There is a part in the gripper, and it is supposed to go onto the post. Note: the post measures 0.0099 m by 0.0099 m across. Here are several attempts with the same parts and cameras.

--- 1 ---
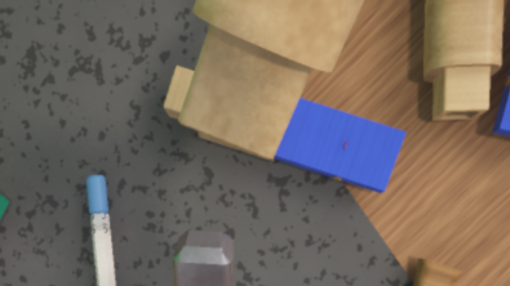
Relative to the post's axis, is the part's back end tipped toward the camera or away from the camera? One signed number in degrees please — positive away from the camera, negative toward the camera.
4

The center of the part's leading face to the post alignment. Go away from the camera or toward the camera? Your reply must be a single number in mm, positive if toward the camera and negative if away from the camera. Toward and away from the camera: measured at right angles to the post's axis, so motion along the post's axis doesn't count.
2

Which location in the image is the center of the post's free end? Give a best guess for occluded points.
(204, 238)

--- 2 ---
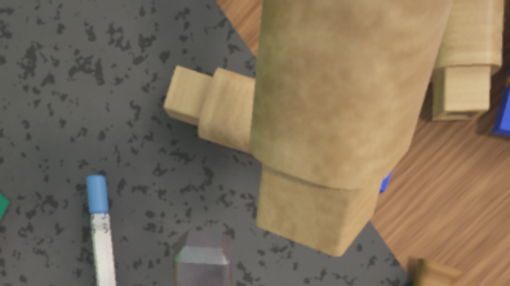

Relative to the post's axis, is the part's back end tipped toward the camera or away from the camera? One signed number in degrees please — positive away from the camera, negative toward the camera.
-9

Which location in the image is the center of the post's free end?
(204, 238)

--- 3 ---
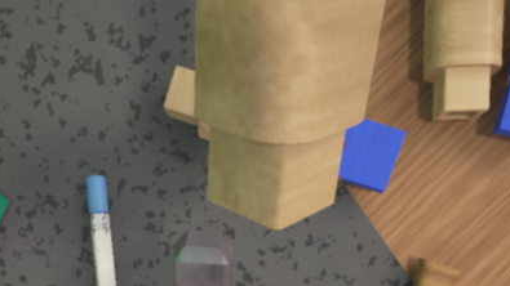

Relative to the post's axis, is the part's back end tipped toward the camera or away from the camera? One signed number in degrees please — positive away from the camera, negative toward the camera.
0

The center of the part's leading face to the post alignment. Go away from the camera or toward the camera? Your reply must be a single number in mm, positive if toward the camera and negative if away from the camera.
-1

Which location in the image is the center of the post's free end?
(204, 238)
